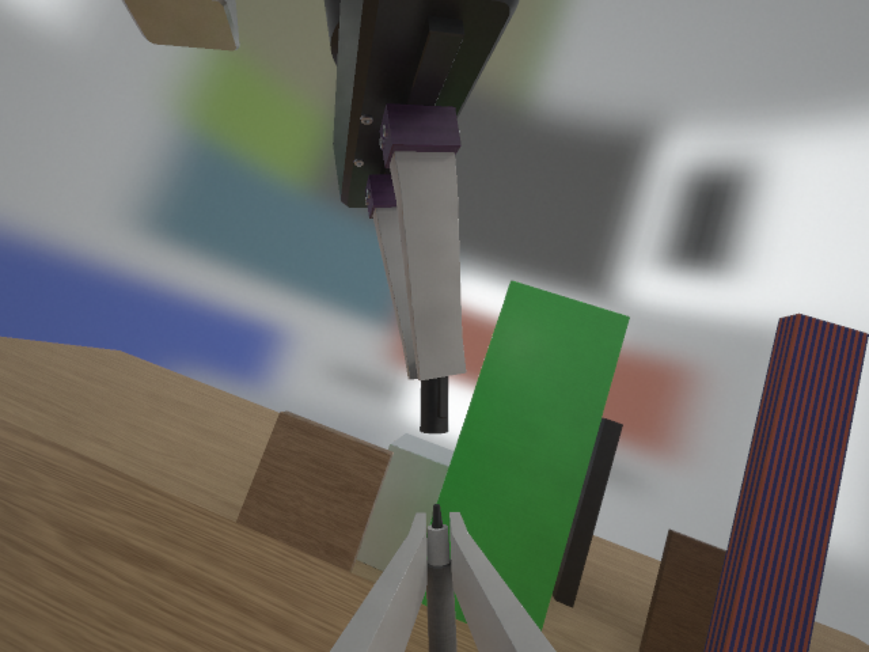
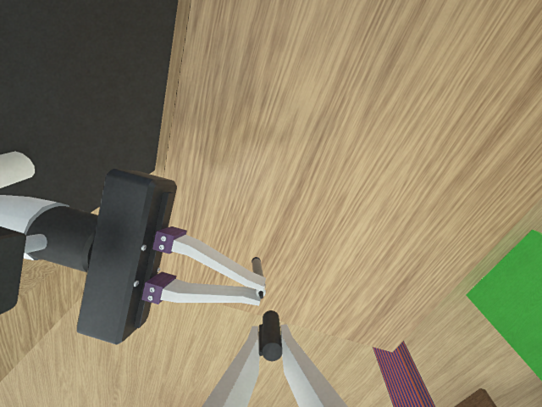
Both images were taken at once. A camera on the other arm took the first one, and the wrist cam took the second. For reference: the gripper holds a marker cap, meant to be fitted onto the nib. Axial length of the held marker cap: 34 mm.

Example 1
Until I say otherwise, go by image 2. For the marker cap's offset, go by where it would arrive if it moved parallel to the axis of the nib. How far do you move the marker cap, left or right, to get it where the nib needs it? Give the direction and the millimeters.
4.5 mm left
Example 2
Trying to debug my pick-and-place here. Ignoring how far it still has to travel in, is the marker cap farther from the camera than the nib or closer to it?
Farther
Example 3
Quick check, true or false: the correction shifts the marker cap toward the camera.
True
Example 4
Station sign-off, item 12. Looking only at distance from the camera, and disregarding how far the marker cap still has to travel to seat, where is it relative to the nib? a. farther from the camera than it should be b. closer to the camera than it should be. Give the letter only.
a
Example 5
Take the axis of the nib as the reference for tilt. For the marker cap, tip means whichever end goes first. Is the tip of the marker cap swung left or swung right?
It's swung right.
